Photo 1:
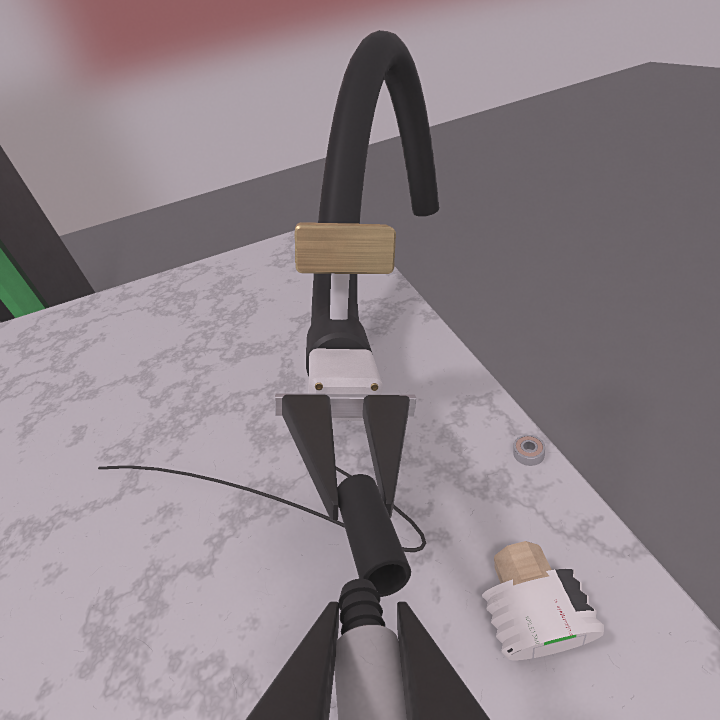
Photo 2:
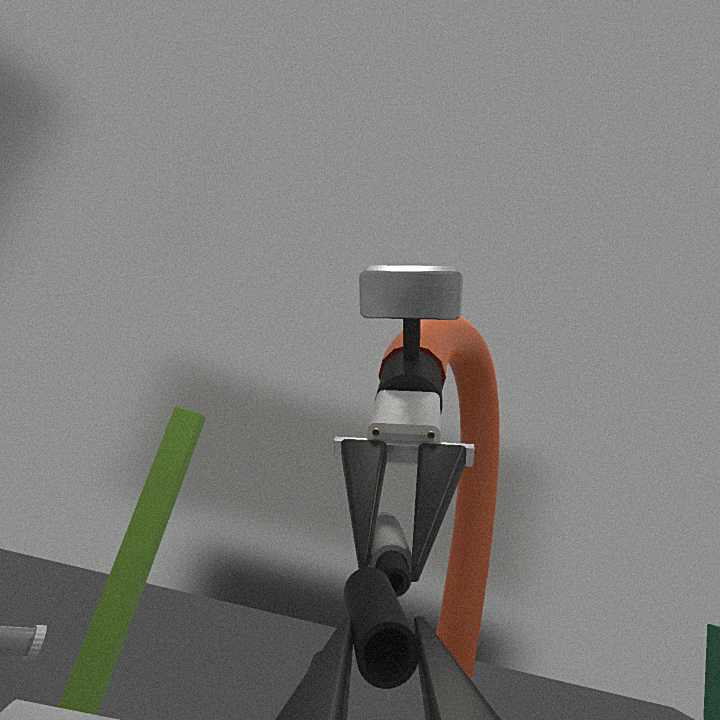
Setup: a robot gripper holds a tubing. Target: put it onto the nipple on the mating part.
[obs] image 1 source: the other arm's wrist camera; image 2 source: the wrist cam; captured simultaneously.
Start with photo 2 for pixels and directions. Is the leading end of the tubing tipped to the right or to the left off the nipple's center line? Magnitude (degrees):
6° left

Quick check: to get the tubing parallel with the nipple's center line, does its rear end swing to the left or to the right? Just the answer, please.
left

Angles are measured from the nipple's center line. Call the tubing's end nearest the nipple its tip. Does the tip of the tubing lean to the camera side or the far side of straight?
It leans to the camera side, by 2°.

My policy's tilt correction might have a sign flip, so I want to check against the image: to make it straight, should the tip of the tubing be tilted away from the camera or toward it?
The tip should be tilted away from the camera.

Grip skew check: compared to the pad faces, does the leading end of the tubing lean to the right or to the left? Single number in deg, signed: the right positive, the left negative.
-9

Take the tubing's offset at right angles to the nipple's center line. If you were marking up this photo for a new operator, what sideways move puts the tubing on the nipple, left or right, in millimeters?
Right, 11 mm

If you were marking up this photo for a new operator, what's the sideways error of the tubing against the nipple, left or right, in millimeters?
Left, 11 mm
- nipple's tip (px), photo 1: [357, 589]
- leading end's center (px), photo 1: [386, 579]
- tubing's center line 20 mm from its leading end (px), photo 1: [372, 537]
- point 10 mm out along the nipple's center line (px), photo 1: [354, 565]
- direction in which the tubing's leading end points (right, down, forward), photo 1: [0.25, 0.43, -0.87]
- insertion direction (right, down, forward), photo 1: [0.14, 0.46, -0.88]
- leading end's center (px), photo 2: [367, 591]
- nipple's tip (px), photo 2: [395, 582]
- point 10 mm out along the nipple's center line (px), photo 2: [397, 591]
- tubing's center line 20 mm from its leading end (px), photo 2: [374, 613]
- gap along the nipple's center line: 4 mm
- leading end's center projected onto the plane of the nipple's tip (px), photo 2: [367, 587]
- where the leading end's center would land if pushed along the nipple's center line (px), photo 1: [389, 589]
